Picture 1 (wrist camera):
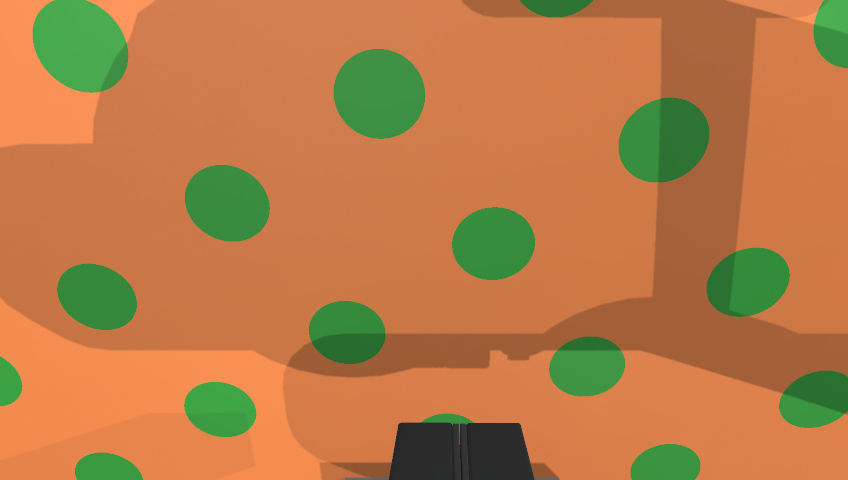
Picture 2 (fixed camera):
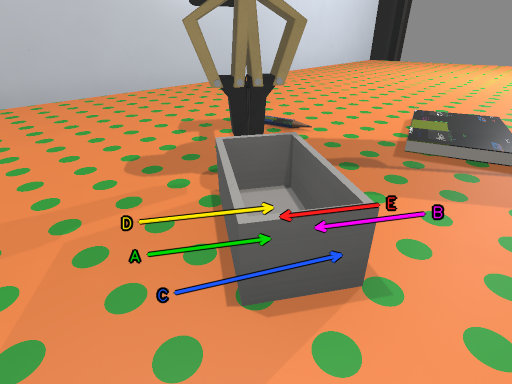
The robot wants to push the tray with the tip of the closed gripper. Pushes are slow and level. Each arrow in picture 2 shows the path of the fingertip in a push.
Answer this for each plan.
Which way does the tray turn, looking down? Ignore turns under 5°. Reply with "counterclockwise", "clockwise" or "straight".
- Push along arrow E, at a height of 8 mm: straight
